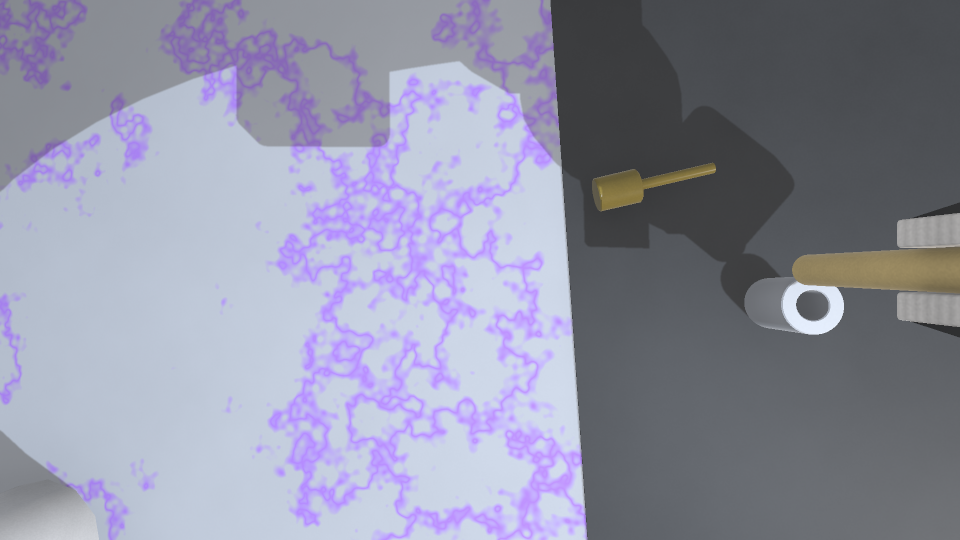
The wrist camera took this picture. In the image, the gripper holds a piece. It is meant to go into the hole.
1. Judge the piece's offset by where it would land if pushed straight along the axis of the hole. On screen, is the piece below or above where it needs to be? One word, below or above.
above
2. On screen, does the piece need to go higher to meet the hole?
No
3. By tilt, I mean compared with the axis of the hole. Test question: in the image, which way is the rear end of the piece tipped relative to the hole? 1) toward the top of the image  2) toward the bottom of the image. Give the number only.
2
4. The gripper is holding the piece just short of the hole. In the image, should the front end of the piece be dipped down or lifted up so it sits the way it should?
down
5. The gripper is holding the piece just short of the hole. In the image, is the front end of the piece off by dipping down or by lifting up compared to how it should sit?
up
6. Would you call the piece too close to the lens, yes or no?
Yes
